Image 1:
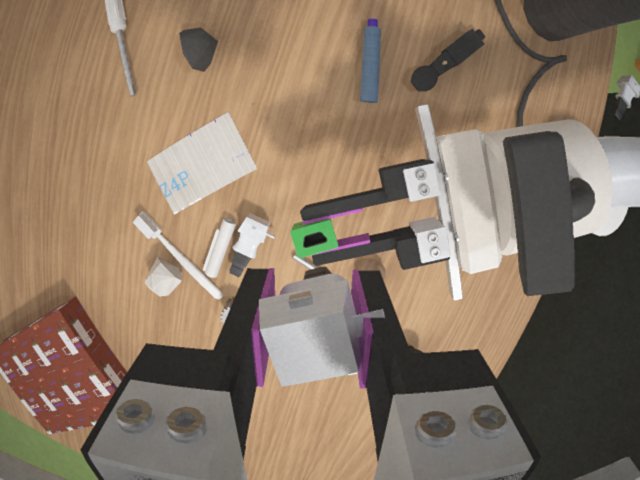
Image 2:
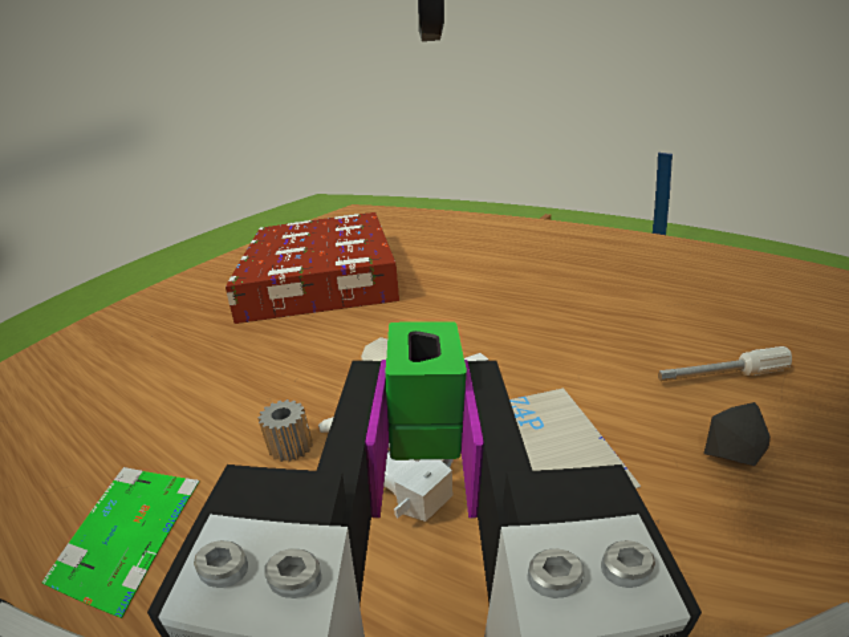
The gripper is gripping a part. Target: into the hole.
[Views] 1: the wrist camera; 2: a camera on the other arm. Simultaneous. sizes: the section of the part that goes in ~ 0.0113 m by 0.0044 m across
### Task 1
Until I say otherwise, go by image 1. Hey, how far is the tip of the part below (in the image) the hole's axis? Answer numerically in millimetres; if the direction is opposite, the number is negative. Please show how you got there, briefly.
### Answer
Tip at [317, 272], hole at [314, 239]
Gap along the axis ≈ 61.8 mm
Pushed straight in, it lands at [317, 236]
Its miss has a component of 2.7 px up in the image
Scale that way ≈ 1.82 px/mm
Offset = 2.7 / 1.82 = 1.5 mm
Final answer: -1.5
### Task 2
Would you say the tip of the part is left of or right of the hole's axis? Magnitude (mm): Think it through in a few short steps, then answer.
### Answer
Tip at [317, 272], hole at [314, 239]
Gap along the axis ≈ 61.8 mm
Pushed straight in, it lands at [317, 236]
Its miss has a component of 3.3 px right
Scale that way ≈ 1.86 px/mm
Offset = 3.3 / 1.86 = 1.8 mm
Final answer: 1.8 mm right
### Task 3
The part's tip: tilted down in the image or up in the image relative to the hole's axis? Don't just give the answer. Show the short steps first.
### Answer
Tip at [317, 272]
50 mm back along its center line: [311, 342]
If it were straight, that would be at [316, 337]
The difference has a component of 5.1 px down in the image
At about 3.7 px/mm, that's 5.1 / 3.7 = 1.4 mm
Its tail end leans asin(1.4 / 50) = 2° that way, so its tip points up in the image
Final answer: up
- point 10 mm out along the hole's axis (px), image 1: [314, 243]
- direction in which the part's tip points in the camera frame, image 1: [0.02, -0.24, 0.97]
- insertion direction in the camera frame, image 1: [0.00, -0.22, 0.98]
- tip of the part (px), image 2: [431, 37]
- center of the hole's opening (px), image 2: [424, 345]
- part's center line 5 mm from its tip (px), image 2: [430, 11]
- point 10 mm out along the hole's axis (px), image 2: [424, 303]
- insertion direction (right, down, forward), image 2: [0.00, 0.90, 0.44]
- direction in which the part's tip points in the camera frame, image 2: [0.02, 0.91, 0.41]
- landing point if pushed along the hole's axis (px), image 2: [428, 350]
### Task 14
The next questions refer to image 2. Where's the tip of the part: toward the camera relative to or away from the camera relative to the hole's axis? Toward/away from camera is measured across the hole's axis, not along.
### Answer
toward
